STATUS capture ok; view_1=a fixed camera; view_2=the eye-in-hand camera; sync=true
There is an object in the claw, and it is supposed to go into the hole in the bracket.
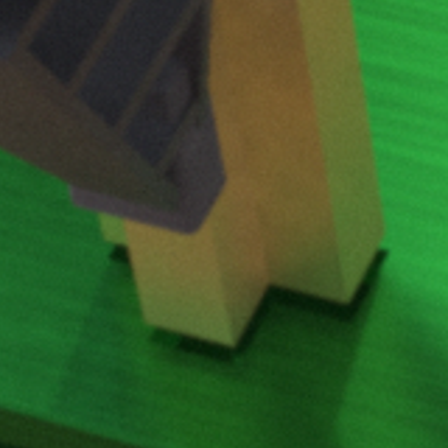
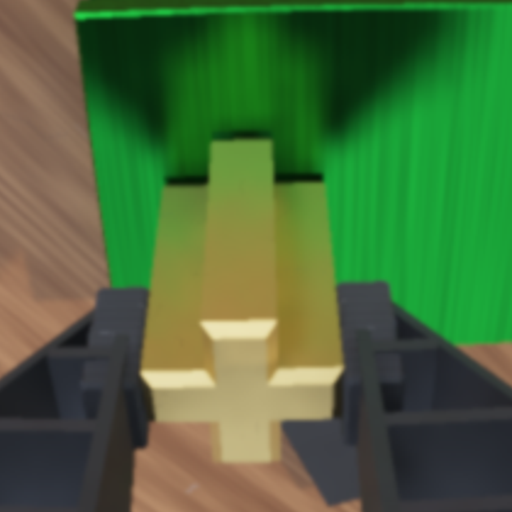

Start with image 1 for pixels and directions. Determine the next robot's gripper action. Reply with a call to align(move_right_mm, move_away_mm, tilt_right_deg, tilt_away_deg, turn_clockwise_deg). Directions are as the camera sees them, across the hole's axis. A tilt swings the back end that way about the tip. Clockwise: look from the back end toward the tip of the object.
align(0.0, 0.0, 0, 0, 0)
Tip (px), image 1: (246, 245)
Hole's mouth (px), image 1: (248, 254)
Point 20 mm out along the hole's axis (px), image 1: (217, 91)
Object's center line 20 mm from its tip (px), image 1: (215, 80)
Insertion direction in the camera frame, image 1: [0.11, 0.68, 0.72]
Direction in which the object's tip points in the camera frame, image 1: [0.11, 0.68, 0.72]
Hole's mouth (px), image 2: (244, 198)
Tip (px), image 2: (244, 203)
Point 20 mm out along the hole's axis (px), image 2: (243, 290)
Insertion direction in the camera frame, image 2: [-0.01, -0.56, 0.83]
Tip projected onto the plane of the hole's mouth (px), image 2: (244, 198)
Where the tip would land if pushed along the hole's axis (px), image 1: (248, 254)
